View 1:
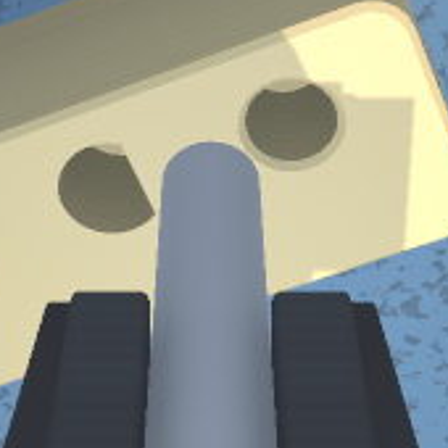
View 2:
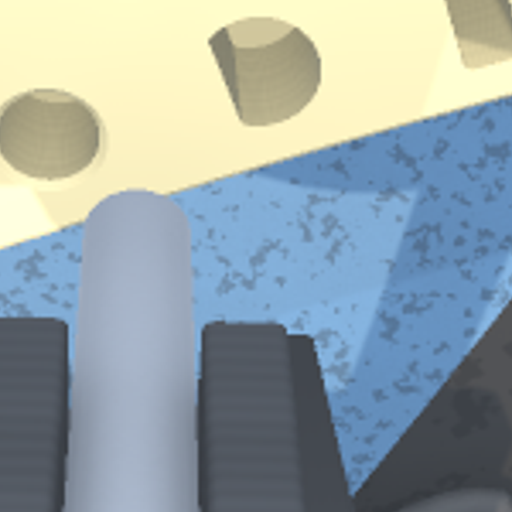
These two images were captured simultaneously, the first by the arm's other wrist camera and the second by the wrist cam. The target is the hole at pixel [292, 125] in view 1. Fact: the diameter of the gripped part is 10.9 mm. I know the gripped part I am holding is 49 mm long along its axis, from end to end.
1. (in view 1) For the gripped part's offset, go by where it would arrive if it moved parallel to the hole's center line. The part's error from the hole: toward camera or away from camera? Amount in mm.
Toward camera, 2.2 mm.
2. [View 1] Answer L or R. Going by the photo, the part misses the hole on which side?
L
